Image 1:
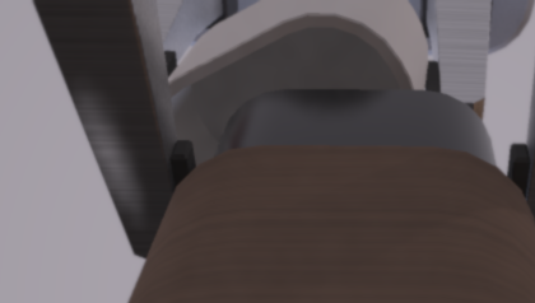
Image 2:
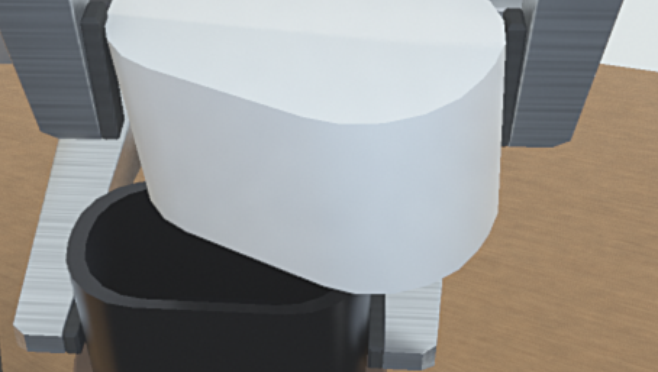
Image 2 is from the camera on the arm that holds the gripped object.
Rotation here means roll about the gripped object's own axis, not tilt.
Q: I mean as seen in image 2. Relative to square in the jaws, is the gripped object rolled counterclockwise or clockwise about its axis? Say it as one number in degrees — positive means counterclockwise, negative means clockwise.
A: -30
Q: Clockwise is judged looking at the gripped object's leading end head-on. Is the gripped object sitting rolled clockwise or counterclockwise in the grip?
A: counterclockwise
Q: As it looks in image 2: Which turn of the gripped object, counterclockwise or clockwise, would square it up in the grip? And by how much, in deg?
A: 30° counterclockwise
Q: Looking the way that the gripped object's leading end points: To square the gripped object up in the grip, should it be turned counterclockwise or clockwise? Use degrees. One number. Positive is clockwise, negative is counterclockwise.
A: -30
